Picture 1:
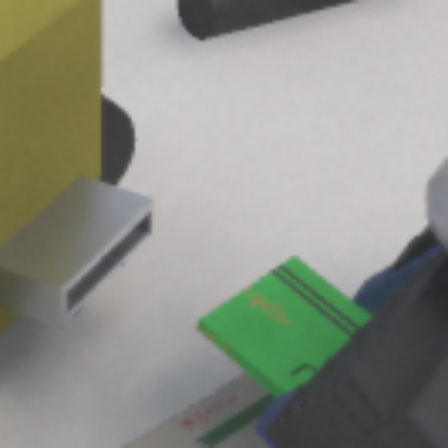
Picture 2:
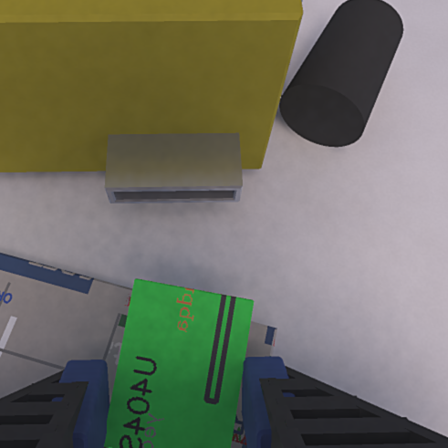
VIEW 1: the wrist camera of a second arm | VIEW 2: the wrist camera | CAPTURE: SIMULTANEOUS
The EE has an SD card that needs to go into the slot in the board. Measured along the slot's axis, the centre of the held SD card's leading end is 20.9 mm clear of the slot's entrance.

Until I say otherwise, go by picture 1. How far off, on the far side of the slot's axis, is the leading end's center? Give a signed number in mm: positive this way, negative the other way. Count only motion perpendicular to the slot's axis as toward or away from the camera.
3.0
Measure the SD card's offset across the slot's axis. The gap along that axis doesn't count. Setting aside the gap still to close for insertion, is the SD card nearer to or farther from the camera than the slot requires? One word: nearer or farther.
farther
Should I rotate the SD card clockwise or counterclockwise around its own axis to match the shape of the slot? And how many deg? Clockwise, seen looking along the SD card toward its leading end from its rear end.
0 degrees
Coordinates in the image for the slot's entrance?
(110, 262)
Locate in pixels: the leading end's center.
(245, 290)
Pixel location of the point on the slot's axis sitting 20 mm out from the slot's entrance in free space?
(228, 302)
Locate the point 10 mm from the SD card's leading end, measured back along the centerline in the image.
(297, 332)
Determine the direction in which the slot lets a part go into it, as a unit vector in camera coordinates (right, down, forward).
[-0.81, -0.25, 0.53]
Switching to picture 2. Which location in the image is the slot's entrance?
(174, 196)
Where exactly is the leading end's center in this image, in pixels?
(194, 289)
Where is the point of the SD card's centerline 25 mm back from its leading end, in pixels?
(171, 419)
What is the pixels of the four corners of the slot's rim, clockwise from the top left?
(113, 192), (234, 190), (233, 199), (115, 201)
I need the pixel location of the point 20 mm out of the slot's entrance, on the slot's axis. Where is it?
(174, 285)
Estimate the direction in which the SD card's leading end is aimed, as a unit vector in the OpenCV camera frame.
[0.18, -0.97, 0.14]
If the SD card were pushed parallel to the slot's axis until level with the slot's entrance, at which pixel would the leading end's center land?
(192, 195)
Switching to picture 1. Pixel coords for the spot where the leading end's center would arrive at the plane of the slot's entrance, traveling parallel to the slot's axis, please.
(123, 249)
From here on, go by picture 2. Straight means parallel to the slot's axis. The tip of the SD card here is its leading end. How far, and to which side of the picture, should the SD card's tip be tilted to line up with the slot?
11° to the left
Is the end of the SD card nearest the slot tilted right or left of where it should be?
right
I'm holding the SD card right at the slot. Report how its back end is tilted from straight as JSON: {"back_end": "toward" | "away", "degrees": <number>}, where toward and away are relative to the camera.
{"back_end": "away", "degrees": 18}
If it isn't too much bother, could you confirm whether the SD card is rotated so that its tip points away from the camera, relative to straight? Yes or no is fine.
No
